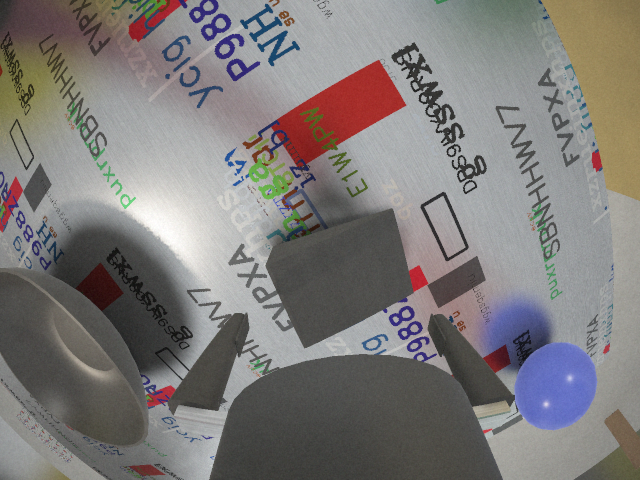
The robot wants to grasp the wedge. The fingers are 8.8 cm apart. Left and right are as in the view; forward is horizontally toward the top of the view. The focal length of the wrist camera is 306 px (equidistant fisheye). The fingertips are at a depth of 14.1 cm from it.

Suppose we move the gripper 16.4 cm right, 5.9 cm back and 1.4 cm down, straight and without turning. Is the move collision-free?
No
